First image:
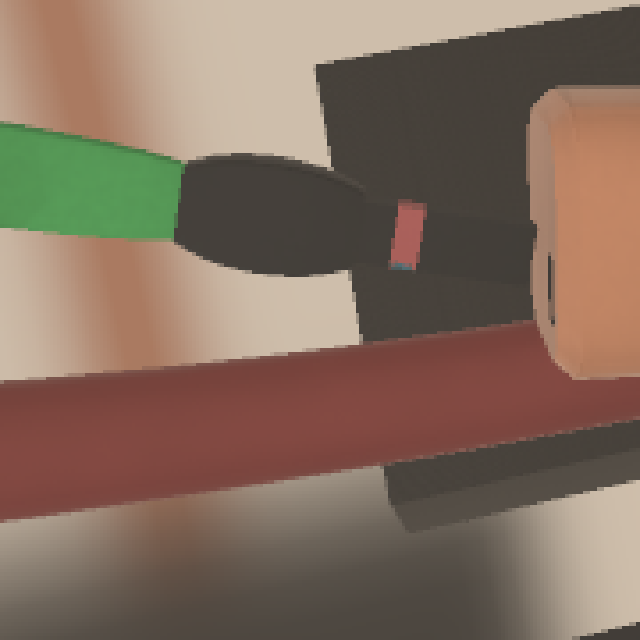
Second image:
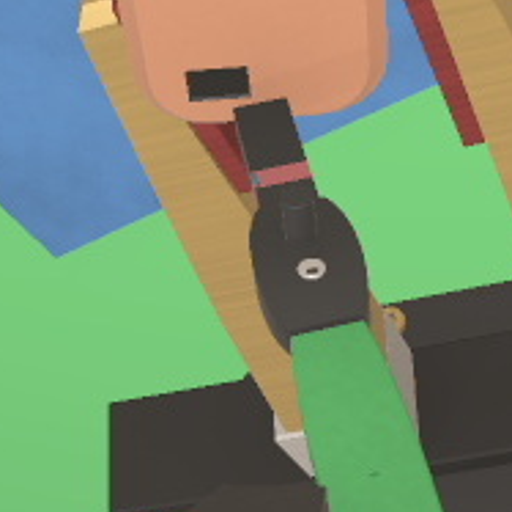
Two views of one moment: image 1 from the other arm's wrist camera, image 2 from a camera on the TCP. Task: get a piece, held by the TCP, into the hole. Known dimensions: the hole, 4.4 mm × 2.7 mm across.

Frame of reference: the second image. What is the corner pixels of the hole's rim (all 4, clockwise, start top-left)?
(187, 72), (245, 68), (248, 95), (191, 100)
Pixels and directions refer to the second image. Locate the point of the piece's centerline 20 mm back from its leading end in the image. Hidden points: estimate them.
(317, 301)
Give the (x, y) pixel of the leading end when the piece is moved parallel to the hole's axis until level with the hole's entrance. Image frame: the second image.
(261, 101)
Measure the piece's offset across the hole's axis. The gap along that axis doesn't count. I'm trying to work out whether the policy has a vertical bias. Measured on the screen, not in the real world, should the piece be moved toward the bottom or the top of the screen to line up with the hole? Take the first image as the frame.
Bottom
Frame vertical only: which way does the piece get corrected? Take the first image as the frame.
Toward the bottom
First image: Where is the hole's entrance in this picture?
(550, 288)
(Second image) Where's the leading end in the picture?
(260, 114)
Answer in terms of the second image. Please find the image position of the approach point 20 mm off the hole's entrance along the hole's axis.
(212, 283)
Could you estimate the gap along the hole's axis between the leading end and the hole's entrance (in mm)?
1.5 mm
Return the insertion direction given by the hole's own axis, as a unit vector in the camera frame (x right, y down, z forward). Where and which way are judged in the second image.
[-0.10, -0.74, 0.67]
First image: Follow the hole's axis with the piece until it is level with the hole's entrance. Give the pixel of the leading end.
(553, 252)
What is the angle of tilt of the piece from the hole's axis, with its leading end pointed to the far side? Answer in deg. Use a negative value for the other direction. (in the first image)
1
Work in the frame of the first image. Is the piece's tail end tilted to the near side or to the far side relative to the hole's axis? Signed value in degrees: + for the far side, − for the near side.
-1
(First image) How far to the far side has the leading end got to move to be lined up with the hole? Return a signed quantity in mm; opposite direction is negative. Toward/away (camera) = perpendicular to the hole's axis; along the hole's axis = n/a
2.7
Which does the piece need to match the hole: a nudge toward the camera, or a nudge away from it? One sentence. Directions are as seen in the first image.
It needs a nudge away from the camera.
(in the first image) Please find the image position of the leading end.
(531, 253)
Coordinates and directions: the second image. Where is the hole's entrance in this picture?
(218, 84)
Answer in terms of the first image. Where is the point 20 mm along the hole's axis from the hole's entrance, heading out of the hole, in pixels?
(256, 303)
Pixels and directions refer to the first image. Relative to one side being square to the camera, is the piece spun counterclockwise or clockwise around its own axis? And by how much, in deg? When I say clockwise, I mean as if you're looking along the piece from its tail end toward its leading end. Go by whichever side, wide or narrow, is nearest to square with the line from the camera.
Unclear from this view: somewhere between 20° clockwise and 8° counterclockwise. I'd look again from closer, or from another side.
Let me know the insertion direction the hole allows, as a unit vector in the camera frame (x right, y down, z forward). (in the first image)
[0.98, -0.04, 0.21]
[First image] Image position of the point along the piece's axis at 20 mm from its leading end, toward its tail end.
(231, 208)
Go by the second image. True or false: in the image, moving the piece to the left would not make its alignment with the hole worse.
True
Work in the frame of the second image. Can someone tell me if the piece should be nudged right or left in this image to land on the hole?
It should be nudged left.
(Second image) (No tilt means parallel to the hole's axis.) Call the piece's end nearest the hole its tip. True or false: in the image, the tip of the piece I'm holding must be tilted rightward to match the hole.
True
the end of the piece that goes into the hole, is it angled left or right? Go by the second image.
left
